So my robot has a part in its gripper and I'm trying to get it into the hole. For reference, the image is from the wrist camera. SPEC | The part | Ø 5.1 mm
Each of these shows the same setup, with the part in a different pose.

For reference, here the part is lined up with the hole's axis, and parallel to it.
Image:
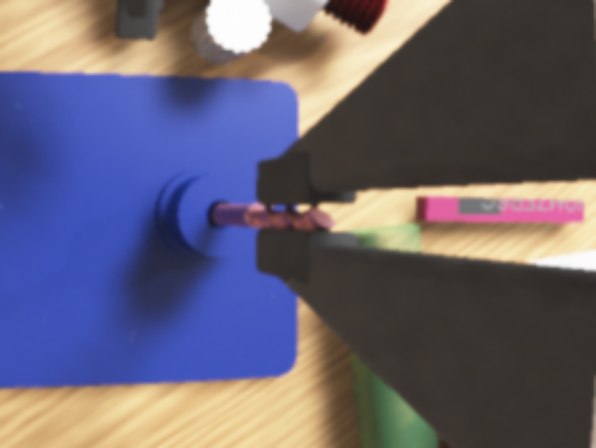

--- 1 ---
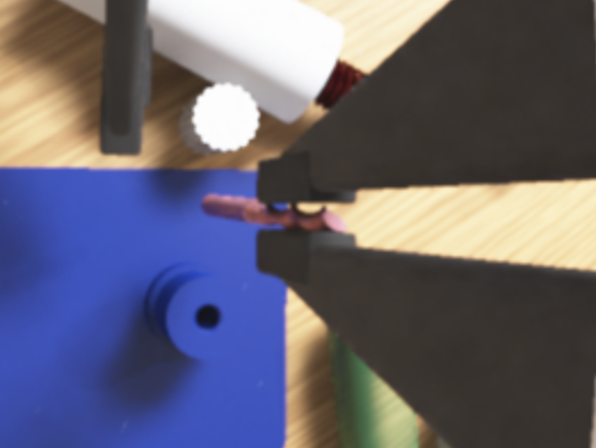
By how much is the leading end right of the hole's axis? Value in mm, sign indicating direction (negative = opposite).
0.0

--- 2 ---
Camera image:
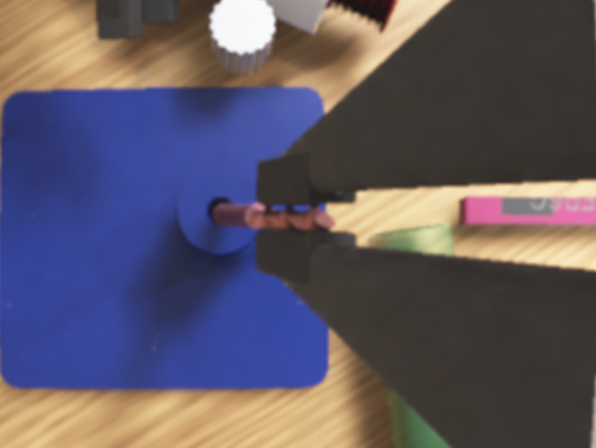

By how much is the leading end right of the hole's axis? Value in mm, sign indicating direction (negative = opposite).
+0.5

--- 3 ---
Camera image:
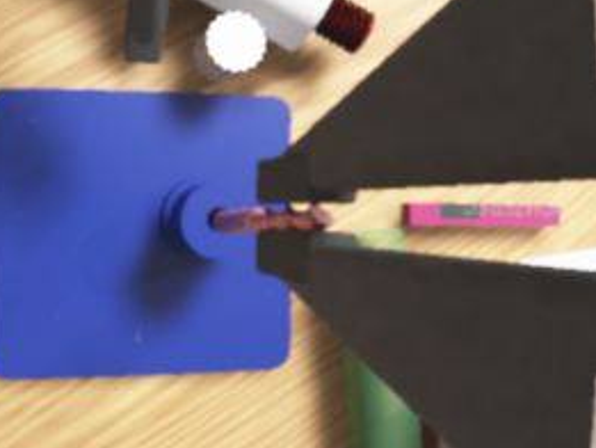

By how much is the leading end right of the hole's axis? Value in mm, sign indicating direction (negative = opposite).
-4.4

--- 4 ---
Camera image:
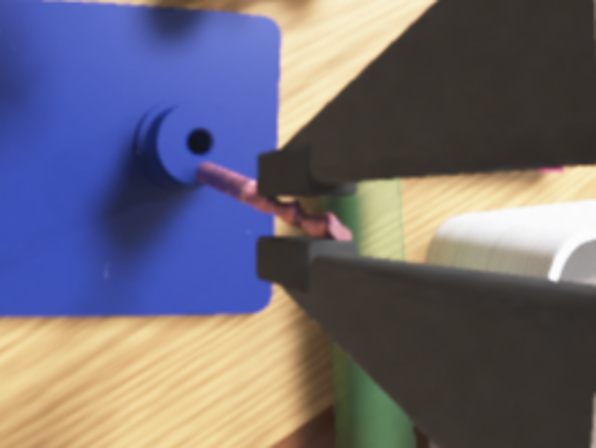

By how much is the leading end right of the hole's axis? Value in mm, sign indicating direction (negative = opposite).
+0.6

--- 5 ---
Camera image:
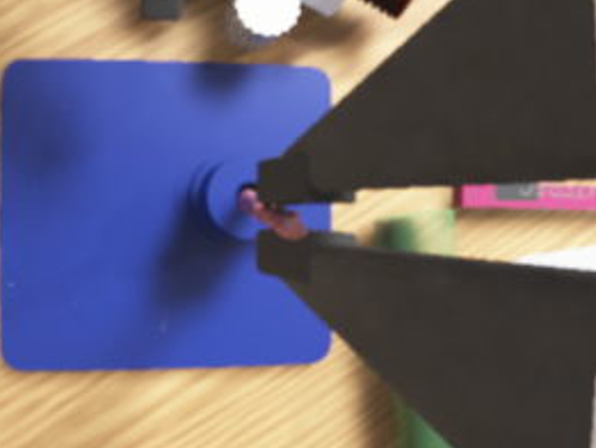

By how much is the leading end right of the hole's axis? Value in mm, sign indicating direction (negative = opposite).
-0.7
